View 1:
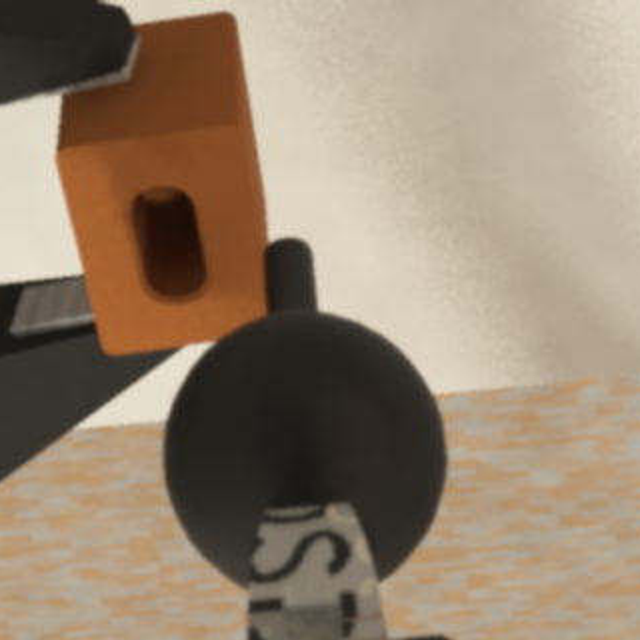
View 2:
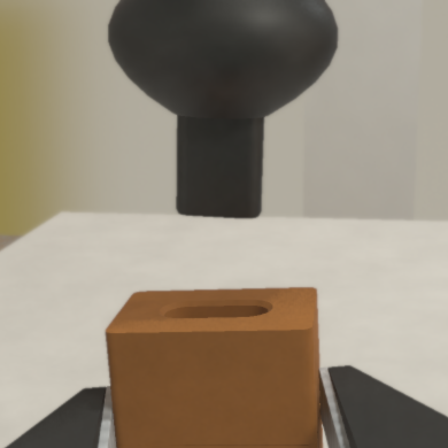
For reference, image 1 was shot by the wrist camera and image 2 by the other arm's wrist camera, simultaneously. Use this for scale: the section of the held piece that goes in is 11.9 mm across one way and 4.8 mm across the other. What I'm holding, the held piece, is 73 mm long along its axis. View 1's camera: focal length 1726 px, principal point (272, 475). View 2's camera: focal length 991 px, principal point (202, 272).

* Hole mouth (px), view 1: (169, 246)
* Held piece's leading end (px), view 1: (291, 283)
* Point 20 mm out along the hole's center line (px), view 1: (168, 367)
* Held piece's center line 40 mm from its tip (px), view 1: (316, 603)
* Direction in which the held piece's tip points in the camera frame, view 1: [-0.04, -0.72, 0.69]
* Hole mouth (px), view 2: (215, 308)
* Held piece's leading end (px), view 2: (218, 214)
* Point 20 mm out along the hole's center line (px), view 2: (205, 155)
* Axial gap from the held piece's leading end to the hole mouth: 10.1 mm
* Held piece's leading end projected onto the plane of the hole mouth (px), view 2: (222, 283)
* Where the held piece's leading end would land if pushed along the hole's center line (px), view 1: (286, 225)
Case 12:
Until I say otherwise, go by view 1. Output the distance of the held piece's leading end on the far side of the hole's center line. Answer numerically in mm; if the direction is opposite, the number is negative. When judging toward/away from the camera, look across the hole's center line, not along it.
-2.0
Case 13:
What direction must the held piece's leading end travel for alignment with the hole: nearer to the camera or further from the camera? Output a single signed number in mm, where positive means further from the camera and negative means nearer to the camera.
2.0
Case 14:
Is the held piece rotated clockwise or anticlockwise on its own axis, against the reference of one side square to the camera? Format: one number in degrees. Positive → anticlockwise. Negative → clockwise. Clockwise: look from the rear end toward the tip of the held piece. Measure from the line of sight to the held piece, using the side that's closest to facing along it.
1
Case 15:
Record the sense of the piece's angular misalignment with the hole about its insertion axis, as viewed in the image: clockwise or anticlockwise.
clockwise
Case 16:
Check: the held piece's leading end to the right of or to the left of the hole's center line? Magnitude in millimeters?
Right, 11.9 mm
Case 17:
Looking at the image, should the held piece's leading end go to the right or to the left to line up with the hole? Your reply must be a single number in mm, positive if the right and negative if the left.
-11.9
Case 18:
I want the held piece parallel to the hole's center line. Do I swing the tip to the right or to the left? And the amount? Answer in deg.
0°
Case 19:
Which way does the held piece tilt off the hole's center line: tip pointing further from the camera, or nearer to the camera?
Nearer
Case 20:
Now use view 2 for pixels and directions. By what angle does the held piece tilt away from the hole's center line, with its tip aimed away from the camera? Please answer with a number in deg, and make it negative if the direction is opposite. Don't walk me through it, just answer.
1
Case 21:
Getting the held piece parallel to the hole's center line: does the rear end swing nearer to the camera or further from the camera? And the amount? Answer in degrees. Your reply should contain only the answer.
Further, 1°
